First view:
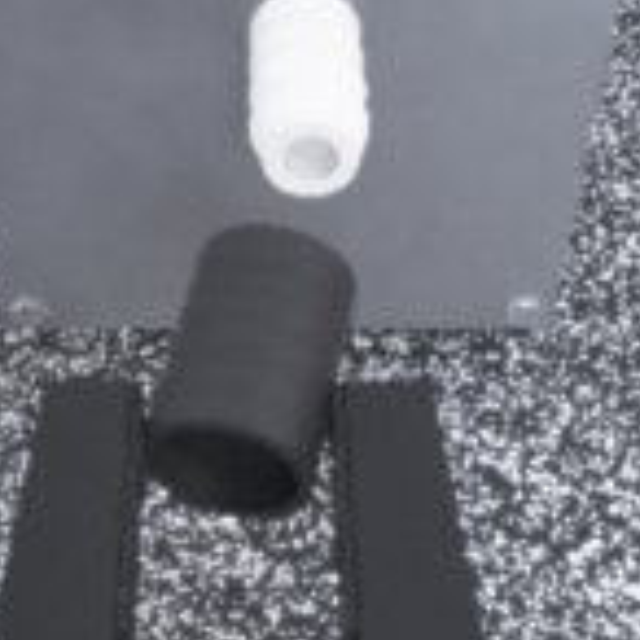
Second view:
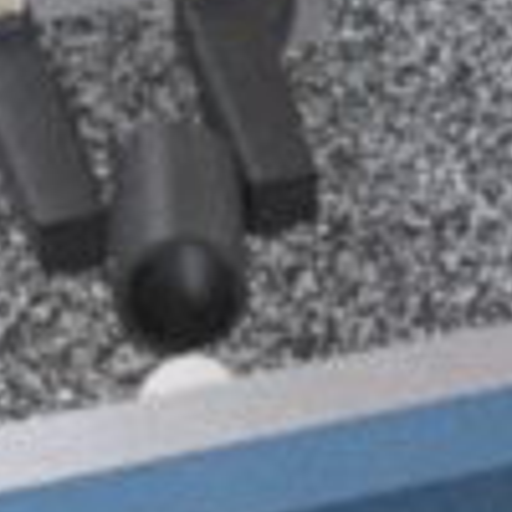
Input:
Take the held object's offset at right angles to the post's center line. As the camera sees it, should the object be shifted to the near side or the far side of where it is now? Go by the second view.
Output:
the near side

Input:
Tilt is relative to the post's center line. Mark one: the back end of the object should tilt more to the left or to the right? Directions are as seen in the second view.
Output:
left

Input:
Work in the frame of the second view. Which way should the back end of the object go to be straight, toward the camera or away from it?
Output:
Toward the camera, by 10°.

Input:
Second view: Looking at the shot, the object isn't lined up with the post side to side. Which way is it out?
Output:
Right
